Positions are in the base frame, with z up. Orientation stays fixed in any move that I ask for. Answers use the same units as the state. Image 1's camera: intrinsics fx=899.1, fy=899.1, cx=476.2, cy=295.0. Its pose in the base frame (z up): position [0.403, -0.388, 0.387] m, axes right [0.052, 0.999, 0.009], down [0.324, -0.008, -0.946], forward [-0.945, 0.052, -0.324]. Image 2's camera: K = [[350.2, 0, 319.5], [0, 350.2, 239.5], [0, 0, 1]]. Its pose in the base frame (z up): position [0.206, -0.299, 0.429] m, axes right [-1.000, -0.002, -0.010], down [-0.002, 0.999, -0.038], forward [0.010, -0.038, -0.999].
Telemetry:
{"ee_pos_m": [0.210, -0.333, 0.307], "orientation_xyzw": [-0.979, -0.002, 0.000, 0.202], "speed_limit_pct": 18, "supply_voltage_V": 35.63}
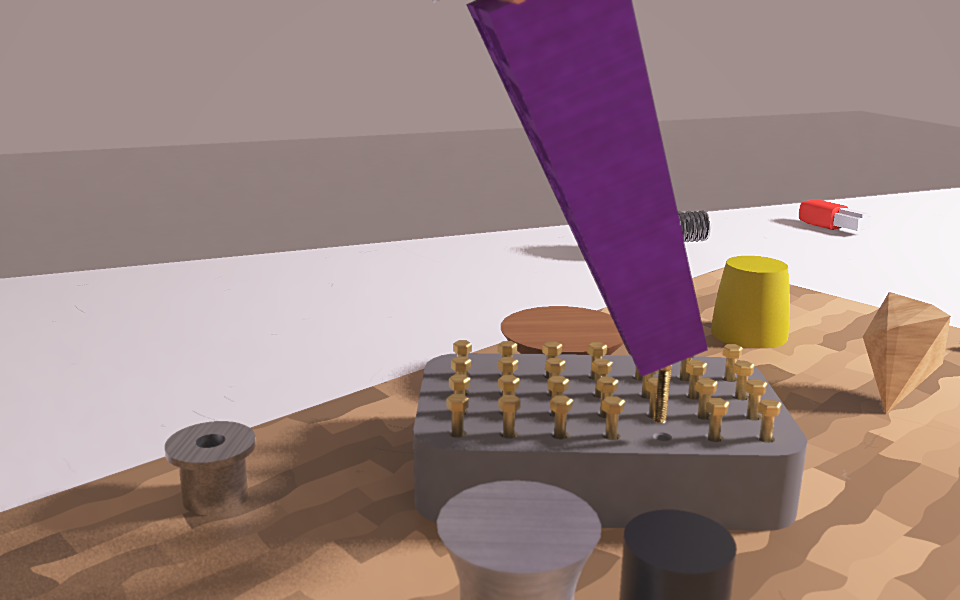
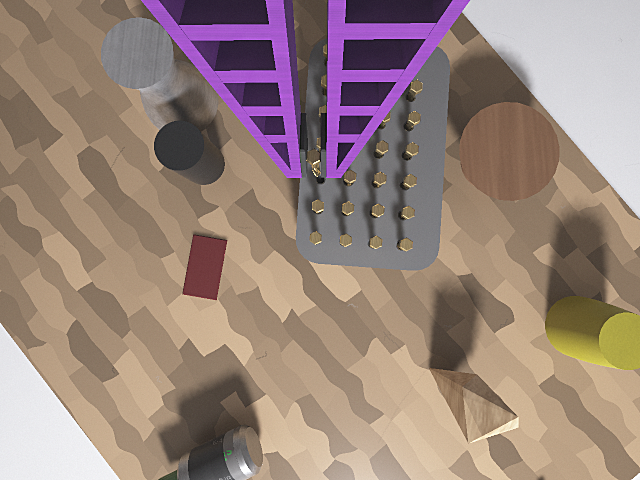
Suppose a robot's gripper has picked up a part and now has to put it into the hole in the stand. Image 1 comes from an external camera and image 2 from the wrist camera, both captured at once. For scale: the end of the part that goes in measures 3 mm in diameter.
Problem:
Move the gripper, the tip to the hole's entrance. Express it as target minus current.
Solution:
[-0.001, 0.001, -0.005]
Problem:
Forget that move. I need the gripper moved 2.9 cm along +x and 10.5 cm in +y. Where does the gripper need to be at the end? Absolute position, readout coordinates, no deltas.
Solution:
[0.239, -0.228, 0.307]
